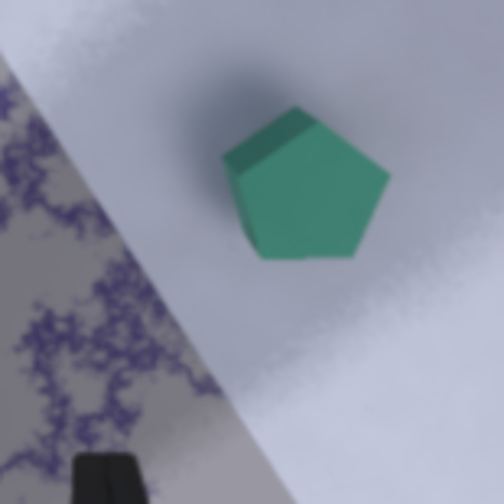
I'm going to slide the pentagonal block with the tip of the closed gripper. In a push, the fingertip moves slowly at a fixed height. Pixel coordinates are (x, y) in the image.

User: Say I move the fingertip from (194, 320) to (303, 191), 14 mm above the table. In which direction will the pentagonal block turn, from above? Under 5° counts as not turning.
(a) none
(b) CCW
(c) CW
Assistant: a
